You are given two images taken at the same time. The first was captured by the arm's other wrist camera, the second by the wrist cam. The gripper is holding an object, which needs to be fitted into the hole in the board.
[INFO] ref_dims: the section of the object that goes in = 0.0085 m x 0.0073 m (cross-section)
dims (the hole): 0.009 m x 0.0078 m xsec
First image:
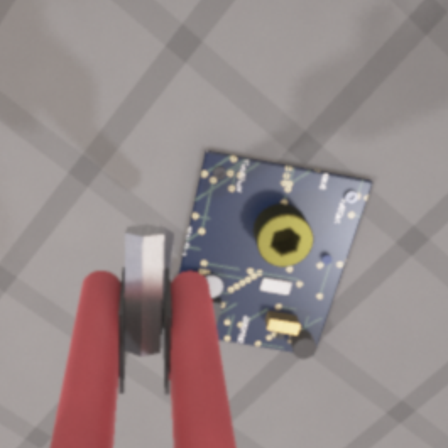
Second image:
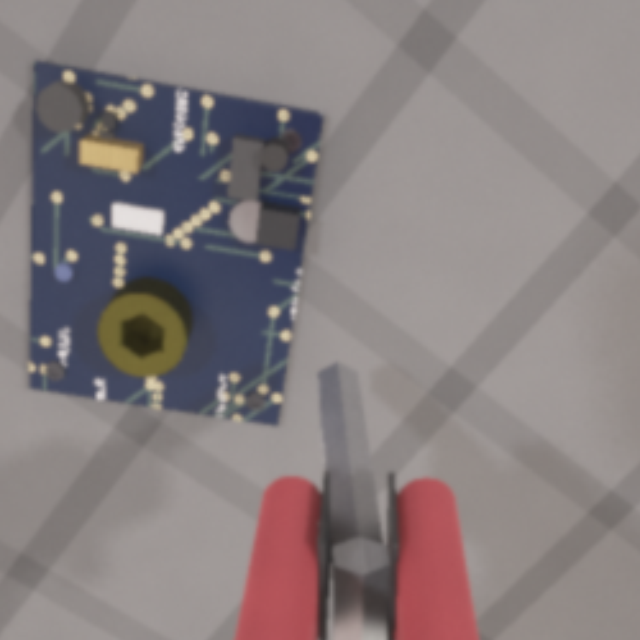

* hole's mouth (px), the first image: [285, 241]
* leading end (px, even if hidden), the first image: [161, 239]
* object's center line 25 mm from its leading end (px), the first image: [155, 269]
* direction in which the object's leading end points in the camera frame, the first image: [0.09, -0.38, 0.92]
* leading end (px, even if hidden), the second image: [337, 381]
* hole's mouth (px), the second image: [141, 337]
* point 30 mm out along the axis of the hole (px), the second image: [110, 401]
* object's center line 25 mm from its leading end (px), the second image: [345, 449]
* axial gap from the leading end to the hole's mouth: 10.8 mm
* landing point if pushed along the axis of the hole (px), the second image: [337, 359]
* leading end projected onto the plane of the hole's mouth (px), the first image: [161, 225]

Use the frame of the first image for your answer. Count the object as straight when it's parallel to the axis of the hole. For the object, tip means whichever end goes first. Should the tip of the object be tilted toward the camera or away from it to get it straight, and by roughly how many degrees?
Toward the camera, 5°

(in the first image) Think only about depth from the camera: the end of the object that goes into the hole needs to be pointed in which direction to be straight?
Toward the camera

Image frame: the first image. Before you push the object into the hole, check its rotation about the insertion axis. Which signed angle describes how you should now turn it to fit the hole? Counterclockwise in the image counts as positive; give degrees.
-9°

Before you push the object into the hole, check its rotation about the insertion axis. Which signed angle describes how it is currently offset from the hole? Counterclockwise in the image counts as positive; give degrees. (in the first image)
+9°

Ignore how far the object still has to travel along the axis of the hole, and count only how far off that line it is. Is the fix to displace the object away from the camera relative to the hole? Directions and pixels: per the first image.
Yes

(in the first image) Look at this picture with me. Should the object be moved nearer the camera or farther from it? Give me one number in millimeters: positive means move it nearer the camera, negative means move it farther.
-13.5 mm

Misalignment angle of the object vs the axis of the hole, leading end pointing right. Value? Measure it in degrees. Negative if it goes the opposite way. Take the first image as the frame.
+2

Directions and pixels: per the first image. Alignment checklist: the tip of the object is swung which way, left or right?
right
